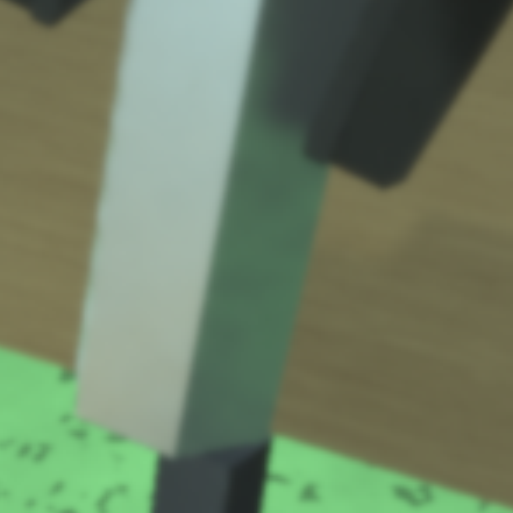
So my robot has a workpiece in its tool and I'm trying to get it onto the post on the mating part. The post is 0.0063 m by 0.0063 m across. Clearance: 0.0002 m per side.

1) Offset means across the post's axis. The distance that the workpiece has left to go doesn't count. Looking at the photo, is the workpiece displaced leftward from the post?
Yes

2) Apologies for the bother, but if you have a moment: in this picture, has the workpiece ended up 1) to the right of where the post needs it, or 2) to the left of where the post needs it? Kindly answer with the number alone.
2

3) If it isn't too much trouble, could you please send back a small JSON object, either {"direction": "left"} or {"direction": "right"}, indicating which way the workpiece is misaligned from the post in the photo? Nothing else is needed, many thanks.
{"direction": "left"}

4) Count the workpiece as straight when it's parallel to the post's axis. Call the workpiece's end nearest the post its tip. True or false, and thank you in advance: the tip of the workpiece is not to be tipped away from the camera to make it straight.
True

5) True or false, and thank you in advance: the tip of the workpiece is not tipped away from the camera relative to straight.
False

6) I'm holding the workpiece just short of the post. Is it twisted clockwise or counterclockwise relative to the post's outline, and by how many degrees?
Counterclockwise, 5 degrees.

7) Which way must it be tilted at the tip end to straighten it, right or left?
right

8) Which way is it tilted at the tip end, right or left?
left

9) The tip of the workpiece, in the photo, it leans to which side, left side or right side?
left
